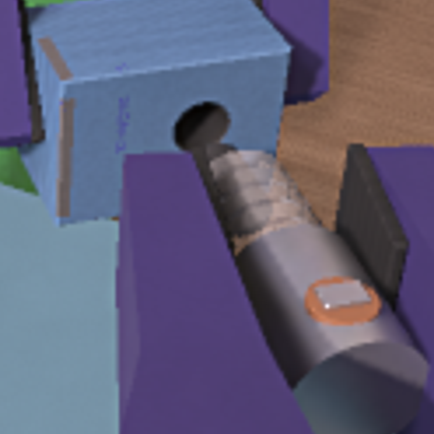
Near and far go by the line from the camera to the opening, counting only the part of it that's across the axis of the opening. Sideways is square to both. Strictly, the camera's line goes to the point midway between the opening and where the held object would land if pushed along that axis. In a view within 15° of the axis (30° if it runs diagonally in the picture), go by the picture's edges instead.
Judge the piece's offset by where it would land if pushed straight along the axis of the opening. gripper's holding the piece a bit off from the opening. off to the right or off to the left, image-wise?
to the left
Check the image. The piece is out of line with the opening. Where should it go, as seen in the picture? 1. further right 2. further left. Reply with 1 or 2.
1
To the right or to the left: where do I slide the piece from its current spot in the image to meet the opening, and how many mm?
To the right, 0.9 mm
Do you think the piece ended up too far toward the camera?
Yes
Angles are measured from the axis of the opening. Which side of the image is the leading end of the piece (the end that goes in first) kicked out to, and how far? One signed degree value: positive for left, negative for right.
-2°
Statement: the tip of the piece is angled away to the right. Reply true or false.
true
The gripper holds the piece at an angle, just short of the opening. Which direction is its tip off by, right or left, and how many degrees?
Right, 2 degrees
